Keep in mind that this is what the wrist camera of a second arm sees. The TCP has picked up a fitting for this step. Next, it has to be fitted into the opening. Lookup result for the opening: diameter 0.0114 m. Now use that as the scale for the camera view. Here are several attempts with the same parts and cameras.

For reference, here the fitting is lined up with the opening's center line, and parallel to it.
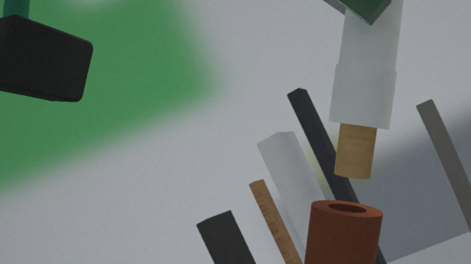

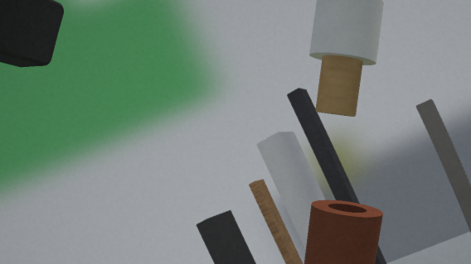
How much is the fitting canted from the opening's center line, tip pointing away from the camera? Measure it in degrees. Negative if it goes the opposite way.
0
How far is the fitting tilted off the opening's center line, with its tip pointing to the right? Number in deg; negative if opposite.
0
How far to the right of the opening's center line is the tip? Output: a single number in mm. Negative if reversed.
-6.6
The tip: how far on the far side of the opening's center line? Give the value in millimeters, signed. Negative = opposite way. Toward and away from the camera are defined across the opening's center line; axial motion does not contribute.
-10.5
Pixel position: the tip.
(335, 114)
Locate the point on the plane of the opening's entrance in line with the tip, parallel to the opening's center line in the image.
(322, 212)

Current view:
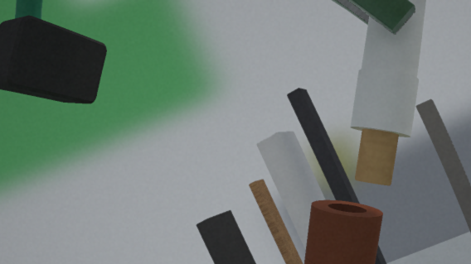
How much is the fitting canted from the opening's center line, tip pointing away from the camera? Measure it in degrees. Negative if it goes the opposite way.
-5
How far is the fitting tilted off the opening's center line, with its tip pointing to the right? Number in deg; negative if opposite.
-1
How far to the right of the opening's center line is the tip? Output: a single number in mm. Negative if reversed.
6.1
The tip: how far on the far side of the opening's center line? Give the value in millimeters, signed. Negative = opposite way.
-1.3
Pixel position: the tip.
(372, 182)
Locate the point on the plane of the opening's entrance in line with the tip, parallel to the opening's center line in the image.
(368, 211)
